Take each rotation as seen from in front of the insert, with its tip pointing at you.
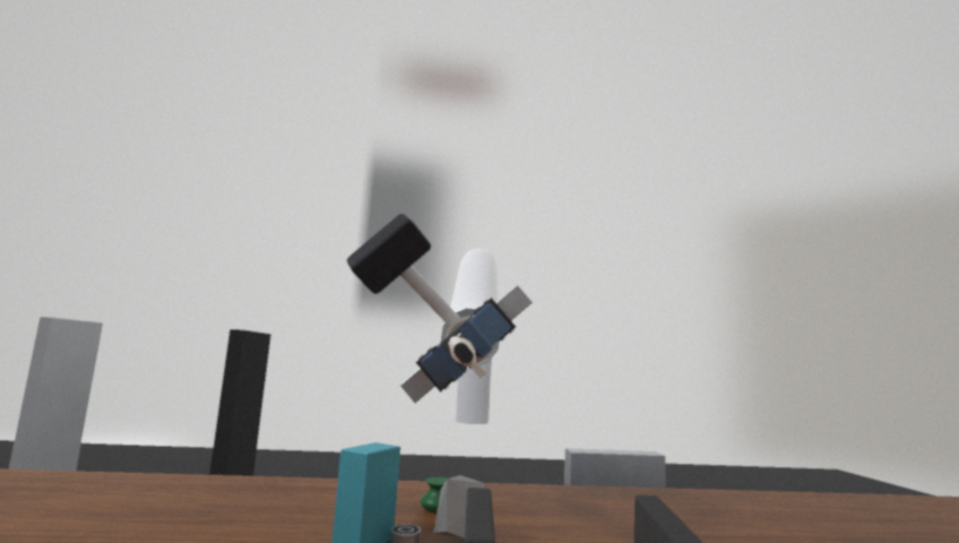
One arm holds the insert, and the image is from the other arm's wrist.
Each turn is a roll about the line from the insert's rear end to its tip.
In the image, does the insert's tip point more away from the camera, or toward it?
Toward
